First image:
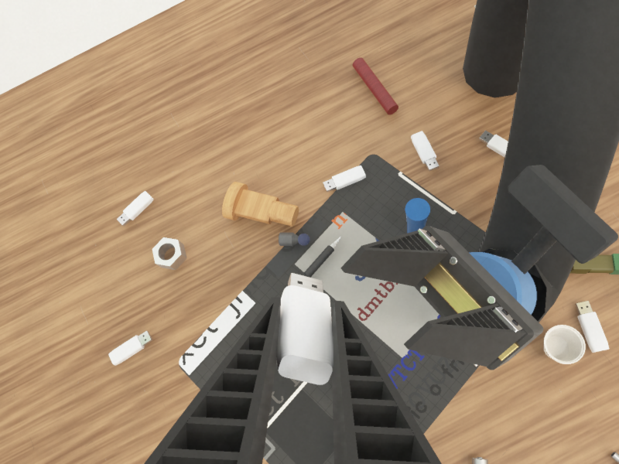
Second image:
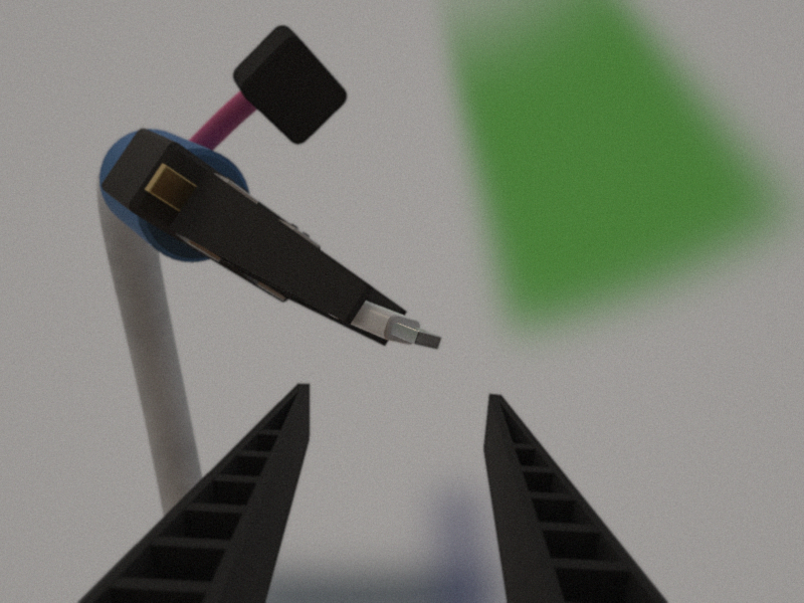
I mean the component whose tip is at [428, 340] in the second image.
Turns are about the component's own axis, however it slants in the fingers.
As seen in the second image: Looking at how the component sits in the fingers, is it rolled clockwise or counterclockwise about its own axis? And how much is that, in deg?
14° counterclockwise
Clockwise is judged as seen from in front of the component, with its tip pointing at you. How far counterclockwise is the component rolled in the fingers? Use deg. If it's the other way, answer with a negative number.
14
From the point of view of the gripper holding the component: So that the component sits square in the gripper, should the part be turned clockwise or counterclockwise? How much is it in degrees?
14° counterclockwise
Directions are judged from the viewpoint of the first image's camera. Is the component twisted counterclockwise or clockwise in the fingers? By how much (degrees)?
14° clockwise
